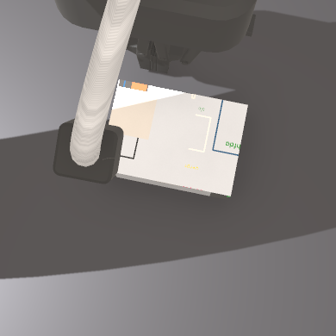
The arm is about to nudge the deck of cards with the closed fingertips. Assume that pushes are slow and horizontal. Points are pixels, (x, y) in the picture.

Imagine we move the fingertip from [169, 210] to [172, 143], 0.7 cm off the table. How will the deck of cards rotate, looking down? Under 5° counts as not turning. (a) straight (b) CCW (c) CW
a
